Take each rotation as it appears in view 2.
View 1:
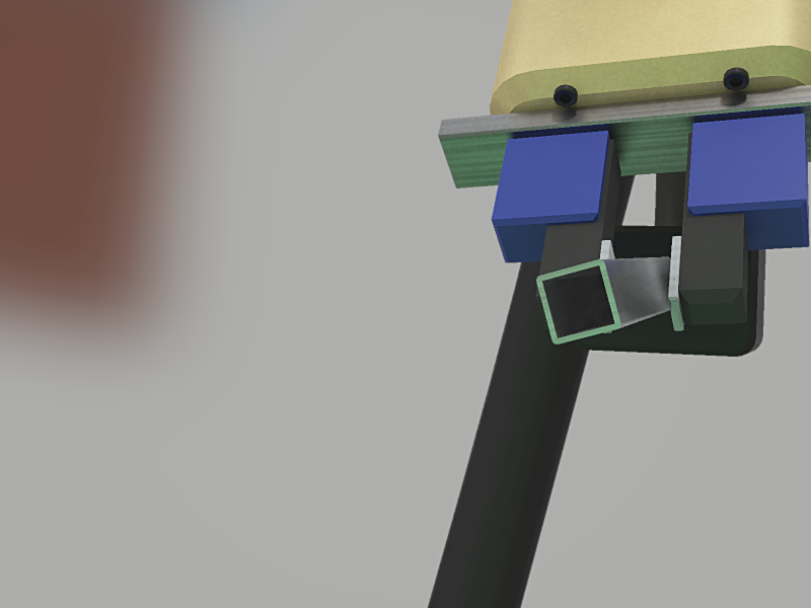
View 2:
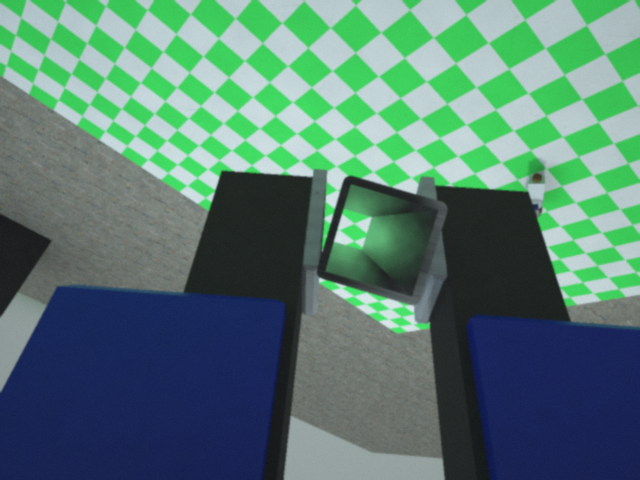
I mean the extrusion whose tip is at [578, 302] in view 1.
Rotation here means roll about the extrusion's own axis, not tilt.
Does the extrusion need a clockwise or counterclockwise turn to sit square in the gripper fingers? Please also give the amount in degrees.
counterclockwise, 12°
